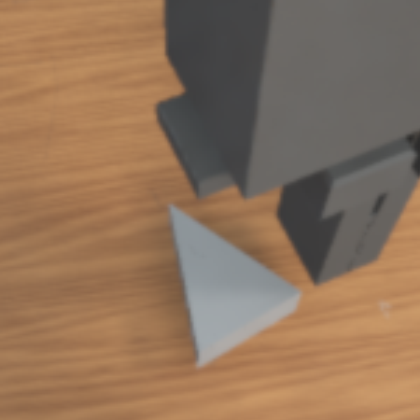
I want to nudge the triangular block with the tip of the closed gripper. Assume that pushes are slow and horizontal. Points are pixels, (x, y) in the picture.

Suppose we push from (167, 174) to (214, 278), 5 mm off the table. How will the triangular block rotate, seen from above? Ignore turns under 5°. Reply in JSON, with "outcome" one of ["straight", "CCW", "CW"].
{"outcome": "CCW"}
